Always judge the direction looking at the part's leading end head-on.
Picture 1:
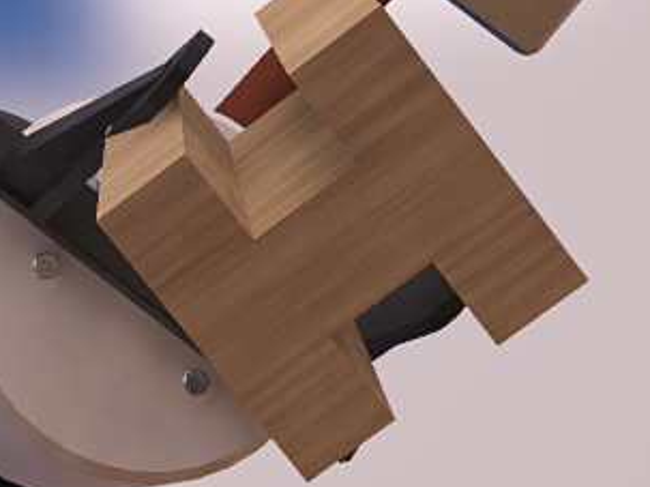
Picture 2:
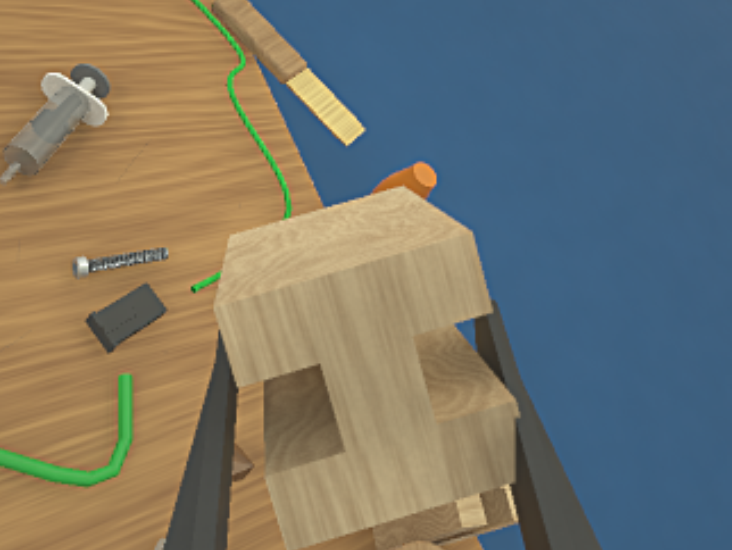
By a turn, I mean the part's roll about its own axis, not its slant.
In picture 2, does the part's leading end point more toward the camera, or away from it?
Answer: away

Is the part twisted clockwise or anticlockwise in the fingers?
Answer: clockwise
